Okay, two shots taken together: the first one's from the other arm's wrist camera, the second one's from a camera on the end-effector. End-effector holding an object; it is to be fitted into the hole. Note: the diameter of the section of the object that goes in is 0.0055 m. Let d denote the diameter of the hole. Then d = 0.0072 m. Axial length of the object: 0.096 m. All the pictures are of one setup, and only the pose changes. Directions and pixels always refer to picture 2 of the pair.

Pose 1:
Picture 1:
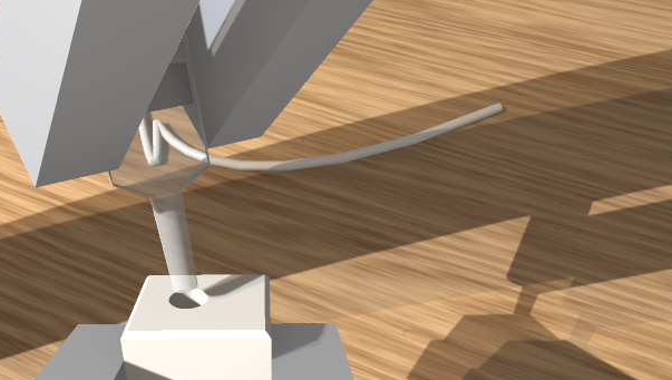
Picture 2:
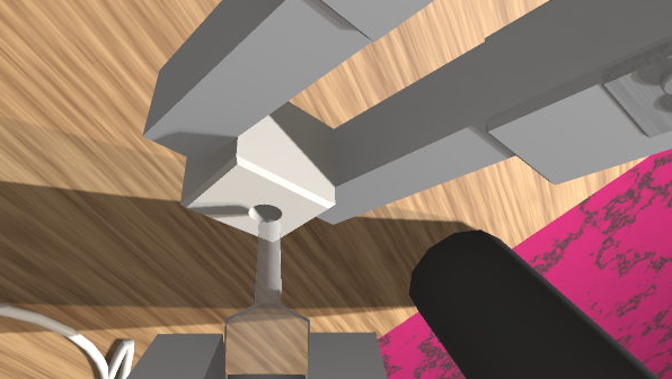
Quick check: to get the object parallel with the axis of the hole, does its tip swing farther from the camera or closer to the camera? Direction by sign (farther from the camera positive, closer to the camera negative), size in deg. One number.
13

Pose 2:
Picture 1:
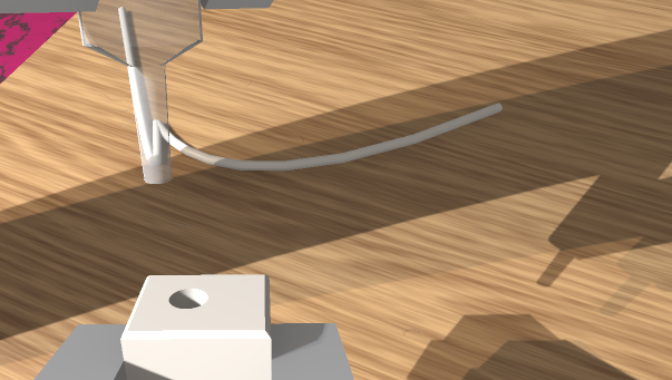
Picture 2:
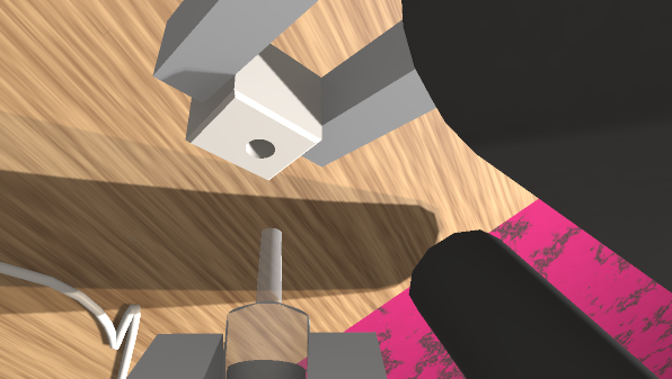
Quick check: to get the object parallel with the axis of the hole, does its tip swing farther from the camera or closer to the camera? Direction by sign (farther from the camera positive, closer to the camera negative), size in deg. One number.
0

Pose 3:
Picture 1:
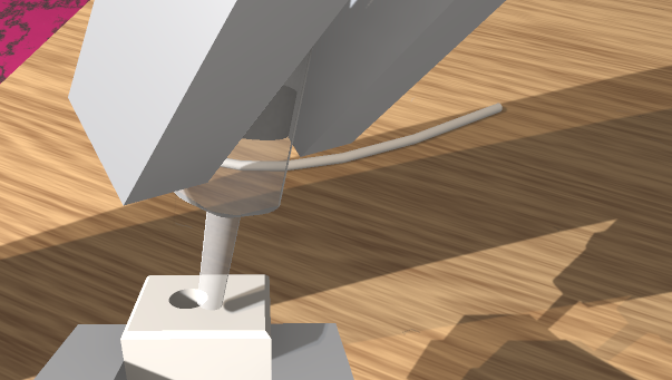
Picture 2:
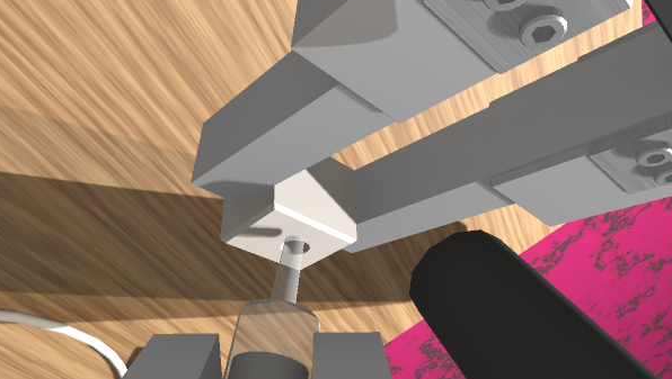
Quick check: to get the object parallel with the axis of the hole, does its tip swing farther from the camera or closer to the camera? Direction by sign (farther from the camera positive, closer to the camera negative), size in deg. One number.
-7

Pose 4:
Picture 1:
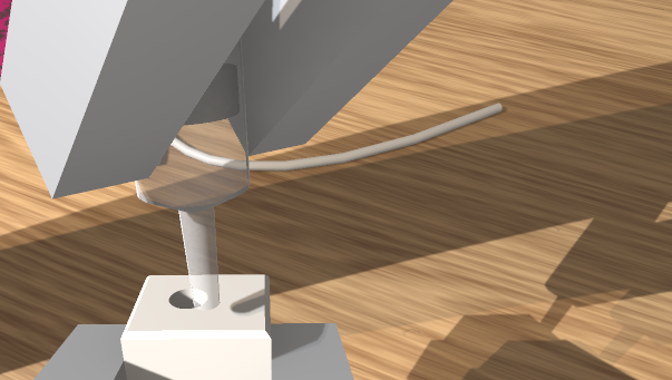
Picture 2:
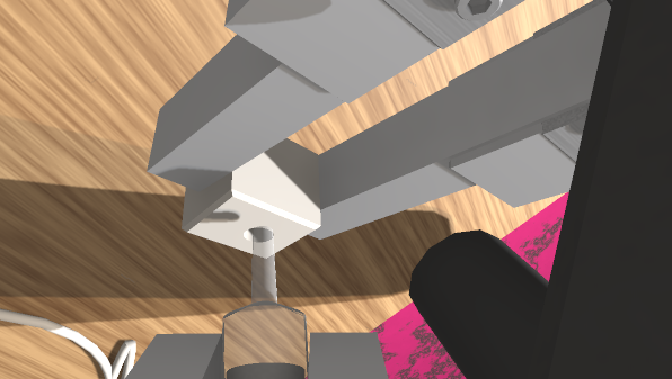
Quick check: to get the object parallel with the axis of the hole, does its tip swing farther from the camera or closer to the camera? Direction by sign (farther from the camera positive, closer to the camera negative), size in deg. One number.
1

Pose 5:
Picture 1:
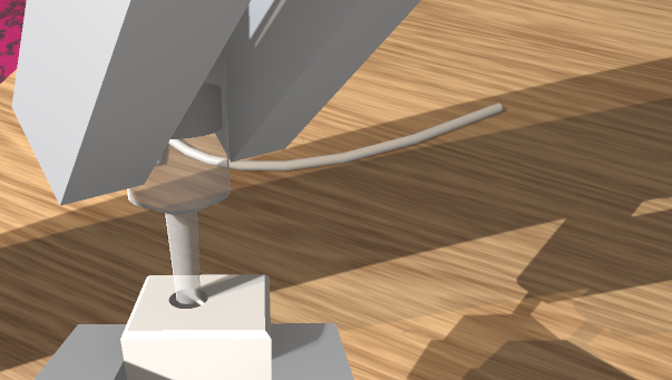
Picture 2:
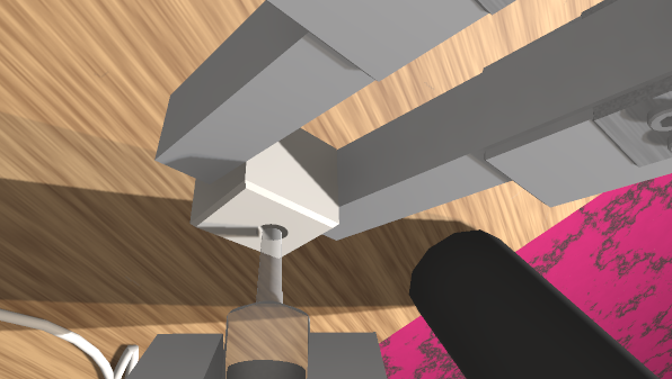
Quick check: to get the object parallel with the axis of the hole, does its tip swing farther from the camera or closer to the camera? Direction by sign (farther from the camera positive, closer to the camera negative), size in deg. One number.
0
